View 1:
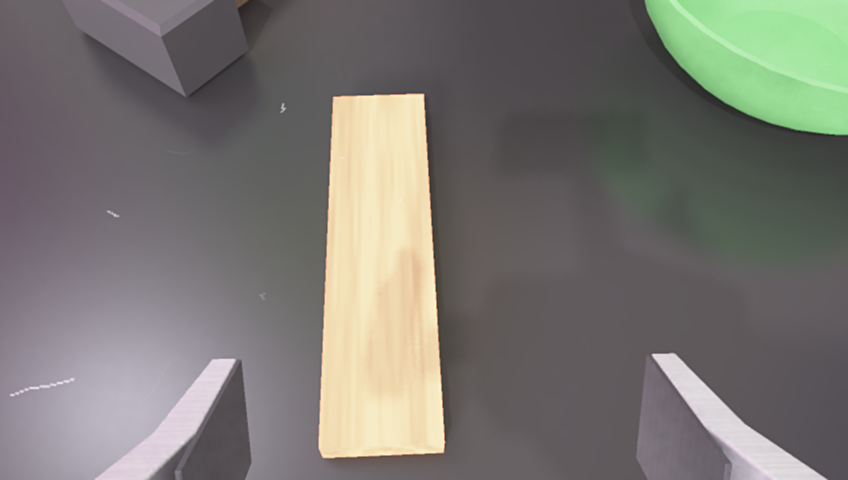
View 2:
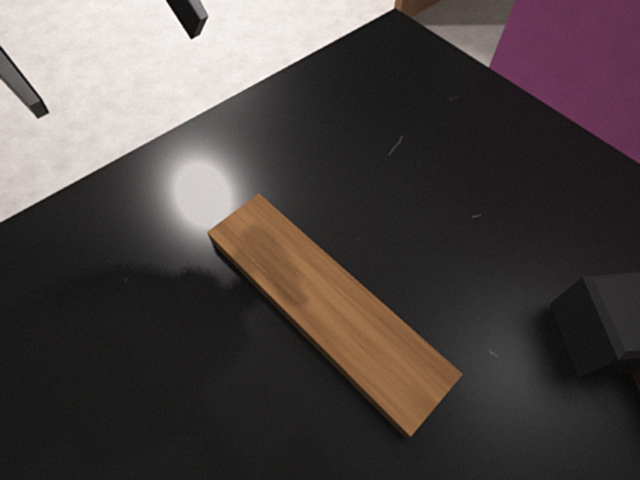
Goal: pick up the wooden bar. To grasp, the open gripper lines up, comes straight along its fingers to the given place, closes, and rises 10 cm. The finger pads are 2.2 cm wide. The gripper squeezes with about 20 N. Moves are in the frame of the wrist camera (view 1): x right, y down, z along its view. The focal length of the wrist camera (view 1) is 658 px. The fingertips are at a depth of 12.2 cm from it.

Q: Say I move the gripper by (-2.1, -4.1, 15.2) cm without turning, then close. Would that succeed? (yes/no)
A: yes

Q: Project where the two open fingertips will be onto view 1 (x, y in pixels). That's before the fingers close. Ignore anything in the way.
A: (293, 218) and (469, 216)

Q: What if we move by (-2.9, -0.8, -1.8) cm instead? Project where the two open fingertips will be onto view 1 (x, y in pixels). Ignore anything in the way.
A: (33, 391) and (496, 385)

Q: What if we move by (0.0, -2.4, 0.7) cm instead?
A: (256, 277) and (628, 273)

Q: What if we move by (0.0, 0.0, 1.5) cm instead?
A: (266, 393) and (617, 388)

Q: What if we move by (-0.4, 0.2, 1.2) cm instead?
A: (240, 404) and (600, 399)

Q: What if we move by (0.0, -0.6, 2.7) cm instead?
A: (279, 354) and (601, 350)

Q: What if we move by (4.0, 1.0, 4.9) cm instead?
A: (454, 399) and (734, 396)
